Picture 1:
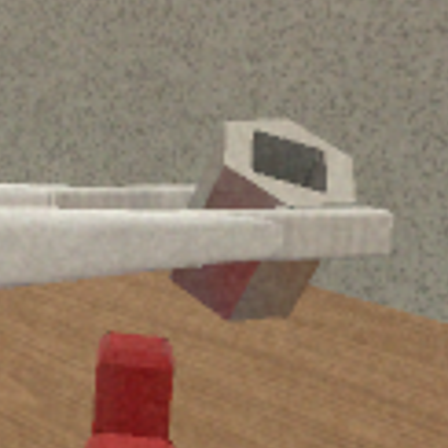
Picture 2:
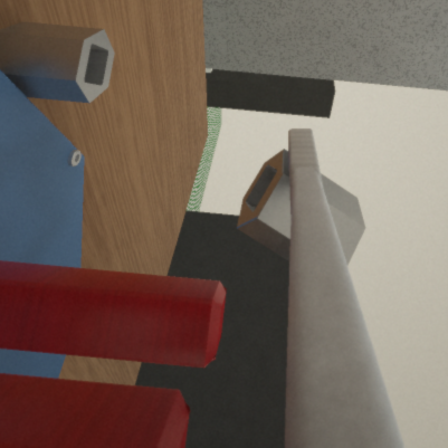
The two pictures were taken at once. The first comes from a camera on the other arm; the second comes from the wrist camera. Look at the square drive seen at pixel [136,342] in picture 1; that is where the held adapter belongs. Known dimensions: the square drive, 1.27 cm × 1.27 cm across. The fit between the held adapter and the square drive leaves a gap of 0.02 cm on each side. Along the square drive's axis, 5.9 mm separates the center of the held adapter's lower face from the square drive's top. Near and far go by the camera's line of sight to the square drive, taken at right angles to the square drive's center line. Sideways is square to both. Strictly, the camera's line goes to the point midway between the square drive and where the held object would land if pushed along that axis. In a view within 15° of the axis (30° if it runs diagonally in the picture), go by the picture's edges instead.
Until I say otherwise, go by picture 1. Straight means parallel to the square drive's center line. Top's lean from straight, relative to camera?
27° toward the camera.
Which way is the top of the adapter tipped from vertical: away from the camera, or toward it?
toward
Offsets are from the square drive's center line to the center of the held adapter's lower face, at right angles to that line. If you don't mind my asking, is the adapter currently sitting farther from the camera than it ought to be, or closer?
farther
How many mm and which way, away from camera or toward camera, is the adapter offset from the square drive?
29.1 mm away from the camera.
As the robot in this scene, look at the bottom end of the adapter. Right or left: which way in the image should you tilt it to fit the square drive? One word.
right
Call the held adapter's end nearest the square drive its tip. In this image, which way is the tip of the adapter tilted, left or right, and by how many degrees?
Left, 16 degrees
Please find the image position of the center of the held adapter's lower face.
[229, 275]
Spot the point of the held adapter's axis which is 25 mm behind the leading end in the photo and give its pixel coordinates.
[279, 178]
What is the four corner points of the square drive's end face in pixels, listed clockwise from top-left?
[106, 330], [167, 336], [168, 355], [104, 348]
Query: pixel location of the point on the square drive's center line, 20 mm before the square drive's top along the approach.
[144, 229]
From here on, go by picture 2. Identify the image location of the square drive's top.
[221, 321]
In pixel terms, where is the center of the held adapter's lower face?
[260, 186]
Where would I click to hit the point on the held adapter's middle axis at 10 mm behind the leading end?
[287, 204]
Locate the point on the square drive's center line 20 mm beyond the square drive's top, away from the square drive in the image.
[307, 329]
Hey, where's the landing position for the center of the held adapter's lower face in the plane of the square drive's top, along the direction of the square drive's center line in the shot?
[241, 184]
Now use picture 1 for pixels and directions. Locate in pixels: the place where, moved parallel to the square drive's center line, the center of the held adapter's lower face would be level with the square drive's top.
[226, 305]
